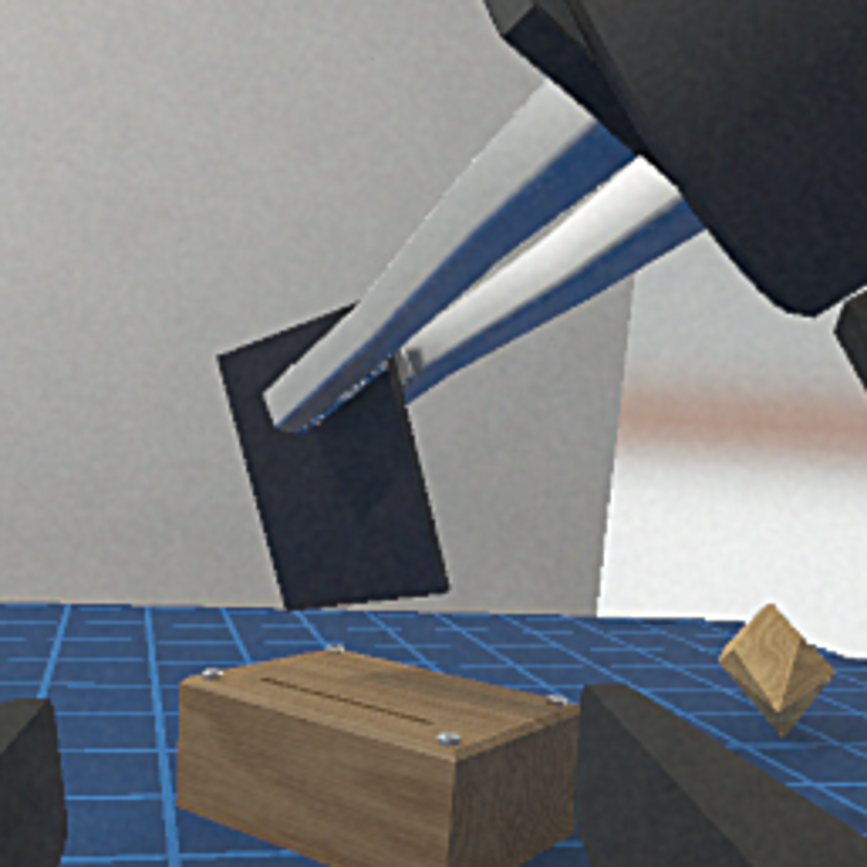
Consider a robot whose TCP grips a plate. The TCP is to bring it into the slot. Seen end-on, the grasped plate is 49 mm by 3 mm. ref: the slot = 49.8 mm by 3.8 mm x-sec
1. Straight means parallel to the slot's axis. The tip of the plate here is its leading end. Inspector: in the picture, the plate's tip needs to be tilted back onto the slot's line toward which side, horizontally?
Left
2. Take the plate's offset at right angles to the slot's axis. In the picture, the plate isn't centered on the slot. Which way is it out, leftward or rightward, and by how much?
Rightward, 3.0 mm
